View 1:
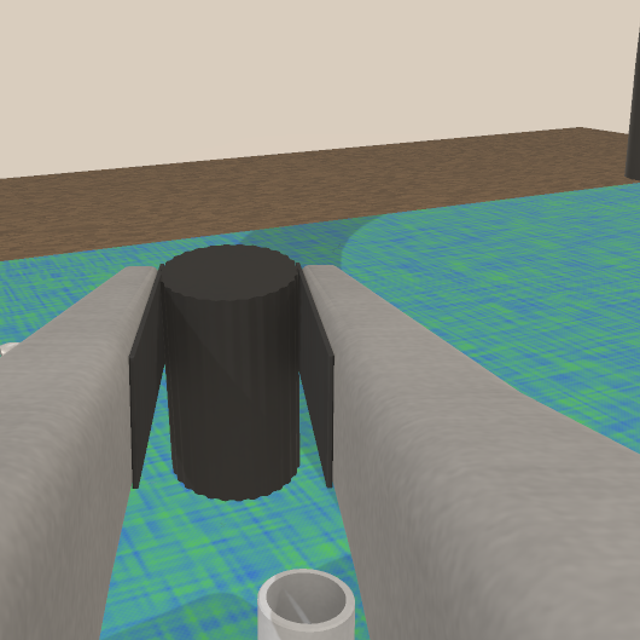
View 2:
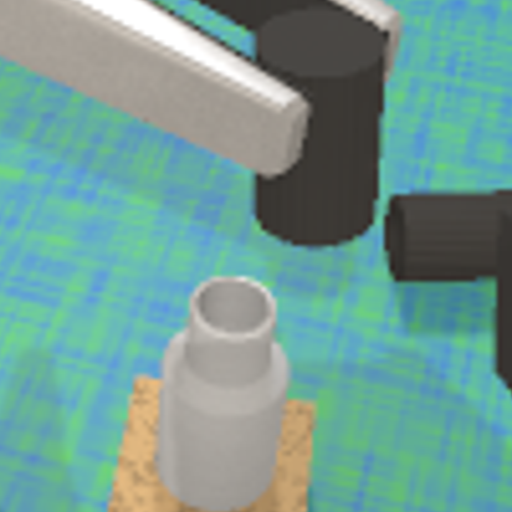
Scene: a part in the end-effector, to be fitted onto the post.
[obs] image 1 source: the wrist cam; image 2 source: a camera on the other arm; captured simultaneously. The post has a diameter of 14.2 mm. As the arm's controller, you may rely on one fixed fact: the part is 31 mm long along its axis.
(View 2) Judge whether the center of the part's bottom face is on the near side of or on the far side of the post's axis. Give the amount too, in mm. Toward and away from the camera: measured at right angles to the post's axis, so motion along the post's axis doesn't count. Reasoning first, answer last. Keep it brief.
View 2: leading end at (314, 209), post at (233, 305)
View 1: leading end at (236, 460), post at (306, 597)
Let g be the gap along the axis, d the offset away from view 2's camera, and s the offset to the right in view 2
s ≈ 10.5 mm
In view 2 it looks 16.3 mm out along the axis: 0.68 g + 0.73 d - 0.02 s = 16.3
In view 1 it looks 18.3 mm out along the axis: 0.81 g - 0.34 d + 0.48 s = 18.3
Solving: g = 18.6 mm, d = 5.3 mm
Answer: Far side, 5.3 mm
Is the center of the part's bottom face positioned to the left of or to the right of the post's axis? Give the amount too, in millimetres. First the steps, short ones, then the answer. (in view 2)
Leading end at (314, 209), post at (233, 305)
Gap along the axis ≈ 18.6 mm
Pushed straight on, it lands at (301, 292)
Its miss has a component of 65.4 px right
Scale that way ≈ 6.23 px/mm
Offset = 65.4 / 6.23 = 10.5 mm
Answer: Right, 10.5 mm
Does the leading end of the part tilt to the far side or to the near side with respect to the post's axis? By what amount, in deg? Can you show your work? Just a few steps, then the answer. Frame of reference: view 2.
If it were straight, the part would be seen about 47° from end-on
It's seen about 52° from end-on
Its rear end leans 52 - 47 = 5° to the far side, so its leading end points to the near side
Answer: Near side, 5°
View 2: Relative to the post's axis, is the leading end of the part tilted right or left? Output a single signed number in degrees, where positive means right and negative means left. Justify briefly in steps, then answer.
Leading end at (314, 209)
30 mm back along its center line: (319, 45)
If it were straight, that would be at (339, 56)
The difference has a component of 21.0 px left
At about 7.07 px/mm, that's 21.0 / 7.07 = 3.0 mm
Its rear end leans asin(3.0 / 30) = 6° that way, so its leading end points right
Answer: 6
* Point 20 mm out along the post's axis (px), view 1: (306, 472)
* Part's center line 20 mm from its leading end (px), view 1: (231, 339)
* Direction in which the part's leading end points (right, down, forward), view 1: [0.04, 0.93, 0.35]
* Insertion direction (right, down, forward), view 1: [0.02, 0.97, 0.23]
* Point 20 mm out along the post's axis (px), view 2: (244, 216)
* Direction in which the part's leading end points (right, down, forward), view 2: [0.06, 0.81, 0.58]
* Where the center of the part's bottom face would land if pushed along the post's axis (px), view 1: (238, 571)
